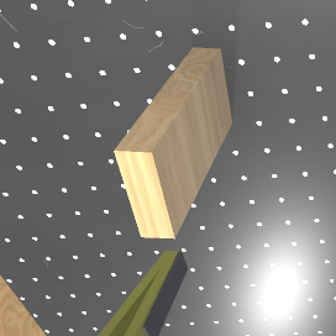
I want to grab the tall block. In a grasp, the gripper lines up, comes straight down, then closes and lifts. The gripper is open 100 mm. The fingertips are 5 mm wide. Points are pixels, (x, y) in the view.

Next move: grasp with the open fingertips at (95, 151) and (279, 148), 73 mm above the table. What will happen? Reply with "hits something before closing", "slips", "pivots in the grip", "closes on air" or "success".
success
